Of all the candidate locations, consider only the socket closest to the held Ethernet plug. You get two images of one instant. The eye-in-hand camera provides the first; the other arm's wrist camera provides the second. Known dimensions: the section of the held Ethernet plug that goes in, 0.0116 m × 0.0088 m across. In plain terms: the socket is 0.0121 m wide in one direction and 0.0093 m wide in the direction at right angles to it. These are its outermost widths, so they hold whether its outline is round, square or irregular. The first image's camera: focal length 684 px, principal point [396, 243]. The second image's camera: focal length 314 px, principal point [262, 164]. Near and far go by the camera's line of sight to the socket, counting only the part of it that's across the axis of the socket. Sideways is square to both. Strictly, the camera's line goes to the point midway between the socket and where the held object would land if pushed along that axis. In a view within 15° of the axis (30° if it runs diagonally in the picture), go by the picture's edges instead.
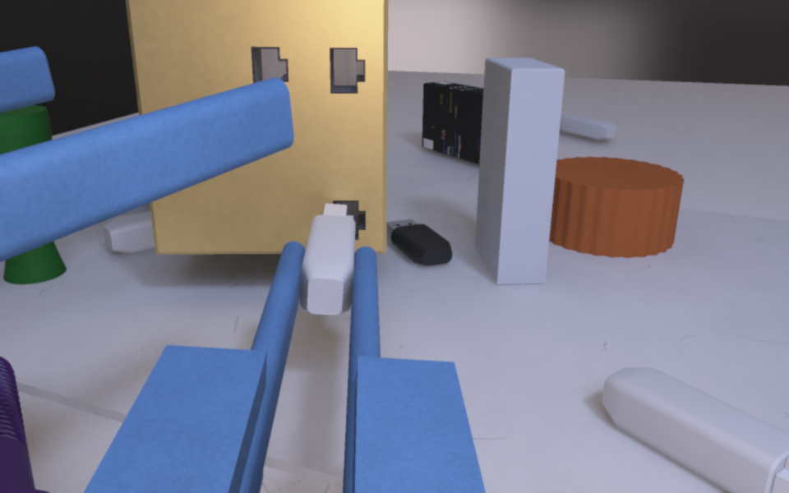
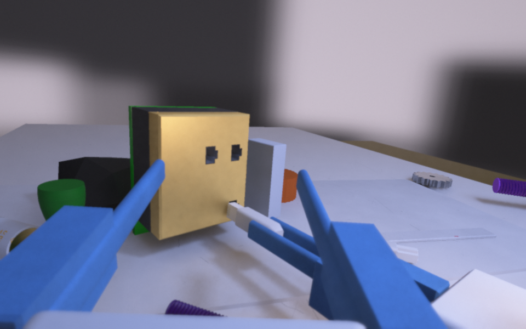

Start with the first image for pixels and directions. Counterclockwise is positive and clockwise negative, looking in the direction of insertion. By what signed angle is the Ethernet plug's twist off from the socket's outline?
-5°
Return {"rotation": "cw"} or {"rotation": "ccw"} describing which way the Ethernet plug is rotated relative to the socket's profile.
{"rotation": "cw"}
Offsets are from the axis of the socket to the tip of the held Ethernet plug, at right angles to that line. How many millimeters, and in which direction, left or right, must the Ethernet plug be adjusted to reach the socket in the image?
3.3 mm, right
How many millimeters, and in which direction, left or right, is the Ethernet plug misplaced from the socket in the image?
3.3 mm, left
